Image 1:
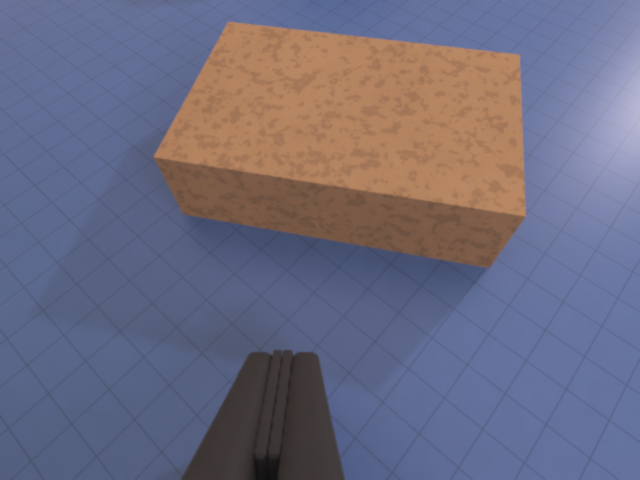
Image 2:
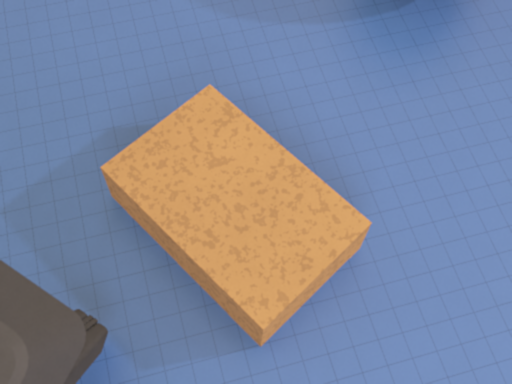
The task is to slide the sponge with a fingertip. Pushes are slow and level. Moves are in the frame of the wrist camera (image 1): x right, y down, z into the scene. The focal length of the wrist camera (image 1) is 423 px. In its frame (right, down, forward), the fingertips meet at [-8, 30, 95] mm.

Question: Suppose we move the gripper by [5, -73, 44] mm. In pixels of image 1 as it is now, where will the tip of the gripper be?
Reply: [311, 110]

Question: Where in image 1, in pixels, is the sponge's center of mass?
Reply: [349, 135]

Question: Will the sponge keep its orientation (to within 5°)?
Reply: No

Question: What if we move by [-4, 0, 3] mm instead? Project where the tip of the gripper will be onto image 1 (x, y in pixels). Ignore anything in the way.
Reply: [269, 369]
